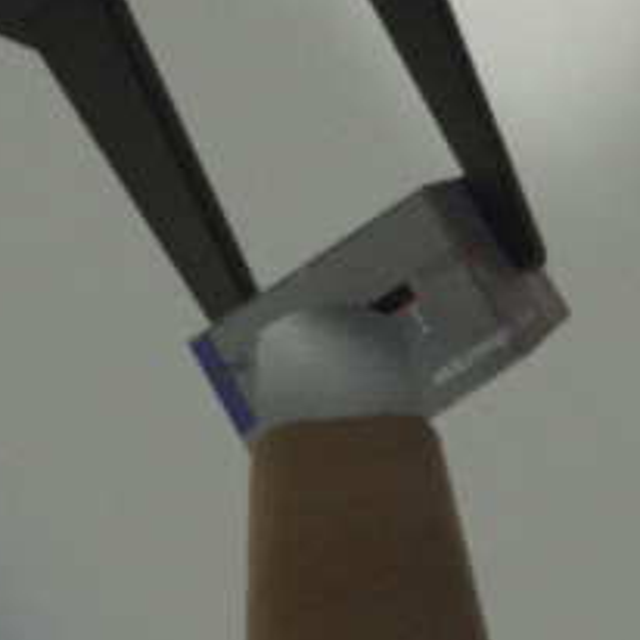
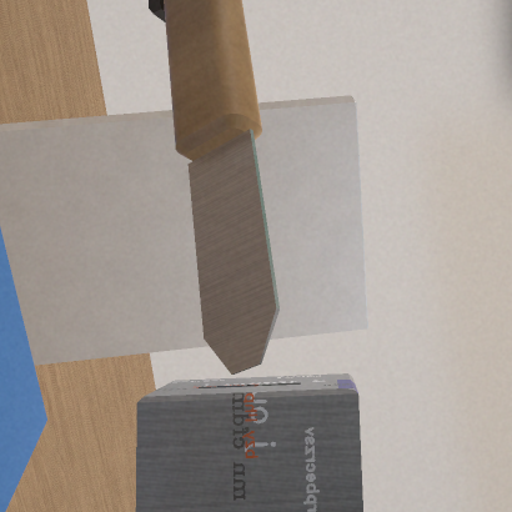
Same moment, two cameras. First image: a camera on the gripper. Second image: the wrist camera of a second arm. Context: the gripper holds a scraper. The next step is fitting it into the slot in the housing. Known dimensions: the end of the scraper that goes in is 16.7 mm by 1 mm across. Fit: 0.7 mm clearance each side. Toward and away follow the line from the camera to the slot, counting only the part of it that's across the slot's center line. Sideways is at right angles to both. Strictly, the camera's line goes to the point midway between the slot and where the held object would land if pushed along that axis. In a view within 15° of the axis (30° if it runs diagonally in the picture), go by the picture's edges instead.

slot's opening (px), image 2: [249, 385]
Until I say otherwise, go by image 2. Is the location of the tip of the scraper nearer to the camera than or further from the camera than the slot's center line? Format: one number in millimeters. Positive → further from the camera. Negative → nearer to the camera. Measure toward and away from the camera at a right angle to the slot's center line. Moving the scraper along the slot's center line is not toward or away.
-3.5
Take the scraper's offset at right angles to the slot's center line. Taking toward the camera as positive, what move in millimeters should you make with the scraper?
-3.5 mm
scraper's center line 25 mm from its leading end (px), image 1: [337, 385]
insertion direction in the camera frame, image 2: [0.04, 0.99, -0.16]
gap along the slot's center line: 3.1 mm
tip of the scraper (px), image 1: [329, 307]
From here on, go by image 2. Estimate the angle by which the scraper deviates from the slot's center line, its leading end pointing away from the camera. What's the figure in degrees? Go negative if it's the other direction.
-21
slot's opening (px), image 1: [350, 329]
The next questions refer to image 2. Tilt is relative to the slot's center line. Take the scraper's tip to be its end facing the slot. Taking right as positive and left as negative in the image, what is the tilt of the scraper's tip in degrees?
6°
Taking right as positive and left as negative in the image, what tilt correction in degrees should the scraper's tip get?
-6°
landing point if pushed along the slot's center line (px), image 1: [336, 304]
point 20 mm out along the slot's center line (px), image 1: [303, 354]
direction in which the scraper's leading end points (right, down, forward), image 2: [0.18, 0.86, -0.48]
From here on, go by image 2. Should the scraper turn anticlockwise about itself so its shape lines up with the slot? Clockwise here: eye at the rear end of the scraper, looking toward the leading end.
yes
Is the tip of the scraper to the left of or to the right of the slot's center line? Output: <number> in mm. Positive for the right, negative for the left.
-0.4
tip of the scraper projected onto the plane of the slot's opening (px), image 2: [246, 388]
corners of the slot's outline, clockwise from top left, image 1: [284, 361], [407, 280], [417, 297], [294, 379]
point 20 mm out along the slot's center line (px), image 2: [247, 270]
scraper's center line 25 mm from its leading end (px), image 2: [230, 238]
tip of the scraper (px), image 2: [246, 369]
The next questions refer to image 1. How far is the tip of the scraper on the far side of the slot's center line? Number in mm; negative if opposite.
0.4
